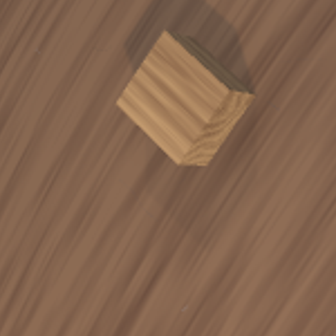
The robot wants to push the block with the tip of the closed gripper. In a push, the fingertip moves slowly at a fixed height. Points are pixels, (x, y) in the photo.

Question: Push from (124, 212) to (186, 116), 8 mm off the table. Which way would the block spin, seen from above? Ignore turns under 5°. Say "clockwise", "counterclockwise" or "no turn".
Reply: counterclockwise
